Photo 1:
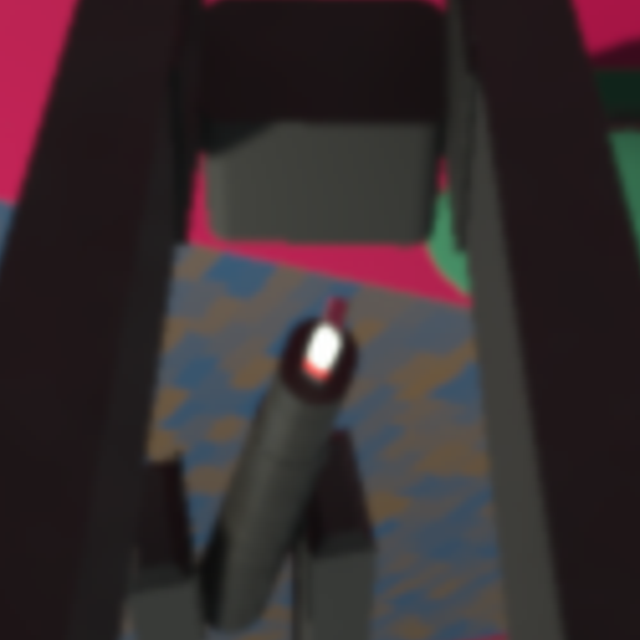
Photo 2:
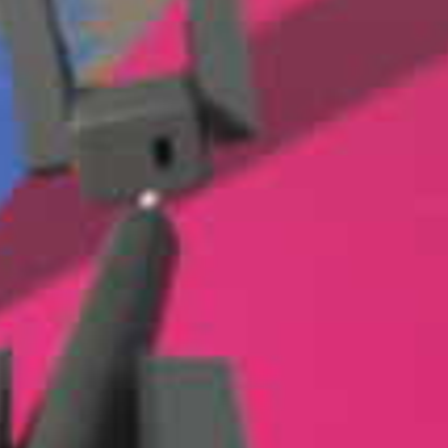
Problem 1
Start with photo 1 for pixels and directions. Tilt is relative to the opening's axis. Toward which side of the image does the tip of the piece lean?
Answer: Right
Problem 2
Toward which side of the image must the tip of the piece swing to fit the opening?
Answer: Left
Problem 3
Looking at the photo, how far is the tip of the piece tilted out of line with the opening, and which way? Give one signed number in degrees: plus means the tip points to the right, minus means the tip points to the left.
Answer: 10°
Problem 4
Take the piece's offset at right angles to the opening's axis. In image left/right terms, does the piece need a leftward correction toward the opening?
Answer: No
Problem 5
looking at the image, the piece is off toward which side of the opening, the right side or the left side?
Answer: the left side
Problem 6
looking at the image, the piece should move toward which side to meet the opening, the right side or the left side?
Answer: the right side
